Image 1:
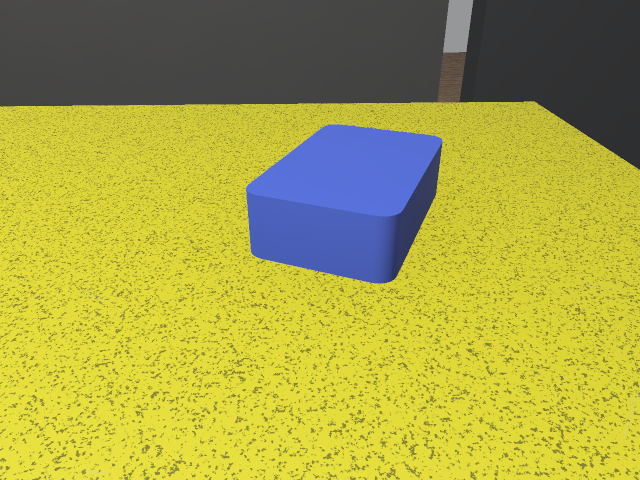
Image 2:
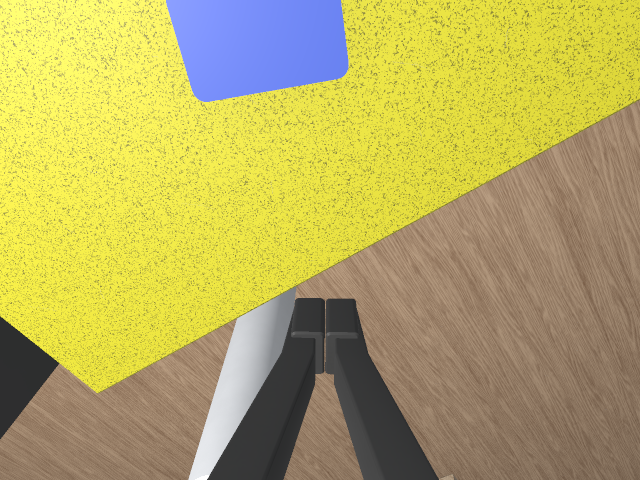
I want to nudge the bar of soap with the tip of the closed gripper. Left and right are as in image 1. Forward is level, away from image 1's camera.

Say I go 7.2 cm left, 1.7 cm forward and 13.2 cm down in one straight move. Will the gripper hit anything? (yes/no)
no
